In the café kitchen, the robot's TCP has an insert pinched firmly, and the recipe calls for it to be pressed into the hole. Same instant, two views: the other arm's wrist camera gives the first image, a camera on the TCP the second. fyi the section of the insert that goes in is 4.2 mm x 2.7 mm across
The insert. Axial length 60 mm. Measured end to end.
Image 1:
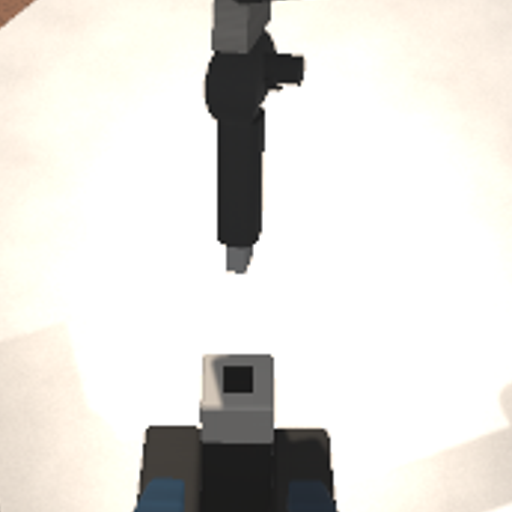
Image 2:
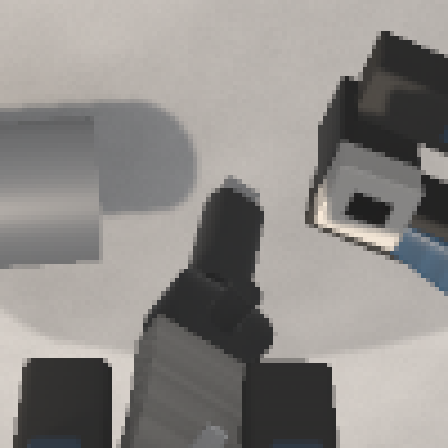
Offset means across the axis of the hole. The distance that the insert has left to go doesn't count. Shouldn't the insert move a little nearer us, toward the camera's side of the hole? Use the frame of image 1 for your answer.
Yes
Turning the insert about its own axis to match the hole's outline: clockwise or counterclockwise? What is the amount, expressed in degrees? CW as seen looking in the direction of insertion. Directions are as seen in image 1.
Unclear from this view: probably between 2° counterclockwise and 33° counterclockwise. A closer look or another angle would help.
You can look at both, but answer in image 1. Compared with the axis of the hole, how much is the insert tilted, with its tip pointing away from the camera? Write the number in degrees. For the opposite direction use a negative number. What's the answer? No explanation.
-3
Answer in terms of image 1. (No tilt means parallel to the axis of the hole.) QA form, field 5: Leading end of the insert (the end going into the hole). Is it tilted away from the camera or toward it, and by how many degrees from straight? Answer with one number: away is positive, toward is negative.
-3°
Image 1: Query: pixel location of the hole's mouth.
(238, 379)
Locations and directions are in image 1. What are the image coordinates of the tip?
(239, 265)
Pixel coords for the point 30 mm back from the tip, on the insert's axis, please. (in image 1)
(241, 55)
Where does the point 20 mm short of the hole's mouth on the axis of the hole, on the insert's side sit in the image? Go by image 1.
(239, 246)
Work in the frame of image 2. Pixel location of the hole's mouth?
(368, 210)
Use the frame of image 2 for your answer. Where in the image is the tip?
(238, 191)
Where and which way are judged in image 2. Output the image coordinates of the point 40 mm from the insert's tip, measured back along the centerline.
(192, 406)
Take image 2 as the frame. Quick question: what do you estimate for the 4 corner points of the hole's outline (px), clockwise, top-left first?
(355, 192), (392, 206), (381, 226), (345, 214)
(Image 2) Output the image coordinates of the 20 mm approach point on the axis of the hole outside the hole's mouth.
(369, 306)
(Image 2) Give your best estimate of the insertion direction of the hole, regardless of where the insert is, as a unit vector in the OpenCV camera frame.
[0.07, -0.56, 0.83]
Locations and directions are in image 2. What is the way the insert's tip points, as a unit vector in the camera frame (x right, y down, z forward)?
[0.12, -0.54, 0.83]
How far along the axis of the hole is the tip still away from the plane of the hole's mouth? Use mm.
5.9 mm
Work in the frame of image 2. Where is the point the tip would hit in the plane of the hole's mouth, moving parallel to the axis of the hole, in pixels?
(241, 165)
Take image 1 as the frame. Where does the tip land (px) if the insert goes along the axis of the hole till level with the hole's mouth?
(238, 300)
